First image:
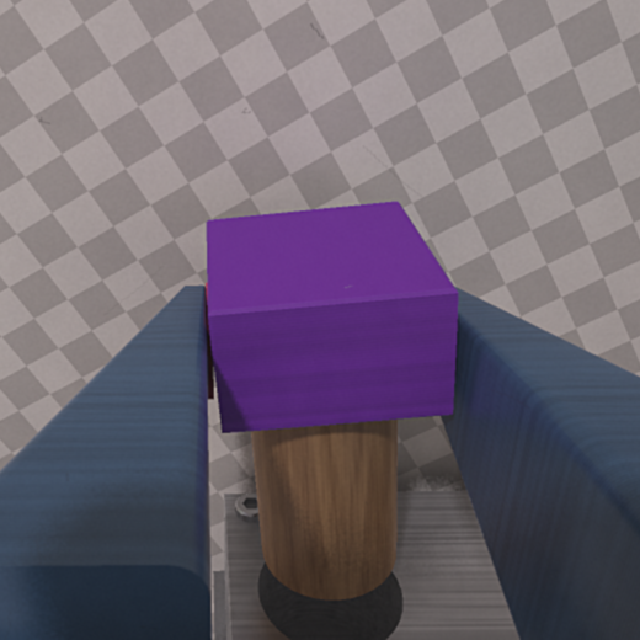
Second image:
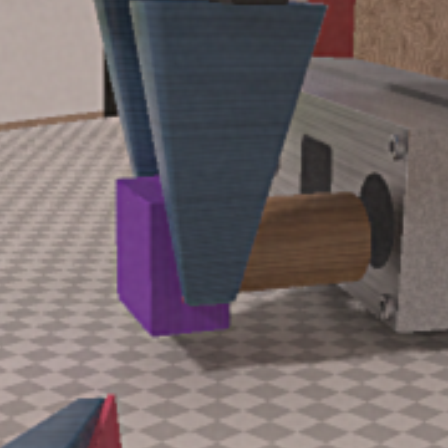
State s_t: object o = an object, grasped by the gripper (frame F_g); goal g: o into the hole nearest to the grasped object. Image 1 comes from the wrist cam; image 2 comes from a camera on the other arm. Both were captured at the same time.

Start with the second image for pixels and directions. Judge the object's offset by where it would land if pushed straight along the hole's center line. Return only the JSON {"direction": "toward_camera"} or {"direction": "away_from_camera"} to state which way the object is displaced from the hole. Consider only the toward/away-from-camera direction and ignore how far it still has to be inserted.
{"direction": "away_from_camera"}

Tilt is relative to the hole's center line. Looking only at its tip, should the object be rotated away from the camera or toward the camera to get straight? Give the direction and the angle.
Toward the camera, 5°

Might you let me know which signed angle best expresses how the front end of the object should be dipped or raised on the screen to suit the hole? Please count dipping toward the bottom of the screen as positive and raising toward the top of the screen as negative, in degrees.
+2°

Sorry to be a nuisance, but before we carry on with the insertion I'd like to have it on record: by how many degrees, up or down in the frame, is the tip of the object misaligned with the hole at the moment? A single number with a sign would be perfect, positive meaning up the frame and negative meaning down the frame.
+2°

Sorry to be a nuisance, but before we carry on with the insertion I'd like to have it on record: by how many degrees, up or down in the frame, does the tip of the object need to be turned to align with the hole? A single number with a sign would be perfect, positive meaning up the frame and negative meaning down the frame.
-2°

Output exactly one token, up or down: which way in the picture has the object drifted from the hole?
down

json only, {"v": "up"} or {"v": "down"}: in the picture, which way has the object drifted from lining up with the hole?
{"v": "down"}
